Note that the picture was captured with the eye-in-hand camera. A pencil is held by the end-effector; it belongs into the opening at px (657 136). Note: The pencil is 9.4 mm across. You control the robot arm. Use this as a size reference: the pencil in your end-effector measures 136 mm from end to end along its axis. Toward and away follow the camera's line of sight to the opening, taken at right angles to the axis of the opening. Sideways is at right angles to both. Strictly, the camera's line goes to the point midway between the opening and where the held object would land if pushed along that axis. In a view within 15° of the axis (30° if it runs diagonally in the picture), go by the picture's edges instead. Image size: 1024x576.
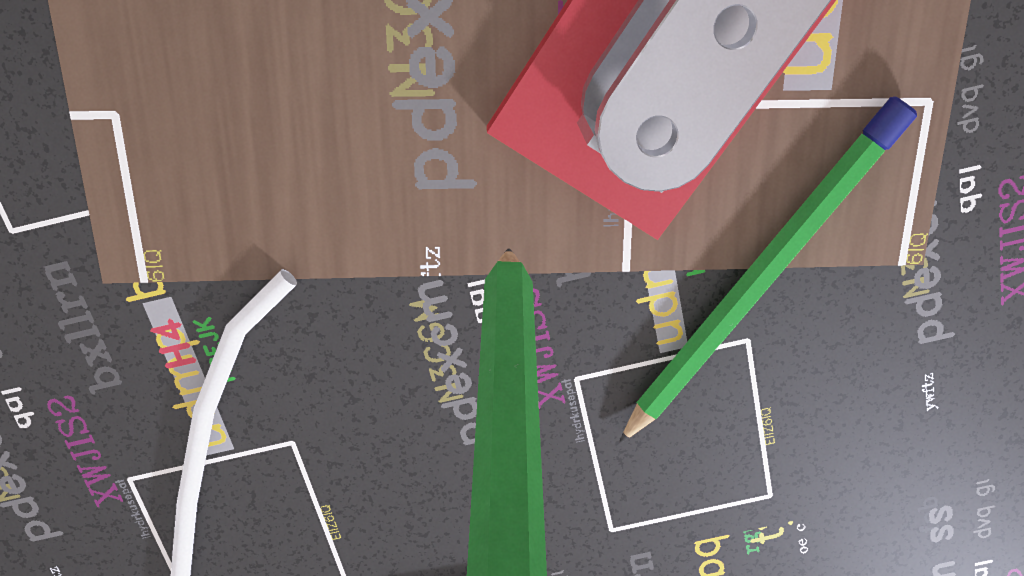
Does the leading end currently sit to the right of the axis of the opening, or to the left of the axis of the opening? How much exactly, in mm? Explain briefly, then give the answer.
Leading end at (508, 250), opening at (657, 136)
Gap along the axis ≈ 39.7 mm
Pushed straight in, it lands at (502, 193)
Its miss has a component of 165.3 px to the left
Scale that way ≈ 4.1 px/mm
Offset = 165.3 / 4.1 = 40.3 mm
Answer: left, 40.3 mm
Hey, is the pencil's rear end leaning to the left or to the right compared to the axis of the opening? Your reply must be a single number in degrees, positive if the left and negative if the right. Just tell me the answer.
+3
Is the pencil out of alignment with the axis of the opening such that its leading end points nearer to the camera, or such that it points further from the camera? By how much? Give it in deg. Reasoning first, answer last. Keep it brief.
If it were straight, the pencil would be seen about 21° from end-on
It's seen about 23° from end-on
Its rear end leans 23 - 21 = 2° further from the camera, so its leading end points nearer to the camera
Answer: nearer, 2 deg
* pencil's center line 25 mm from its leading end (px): (508, 303)
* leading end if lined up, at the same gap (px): (693, 183)
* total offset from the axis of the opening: 40.4 mm
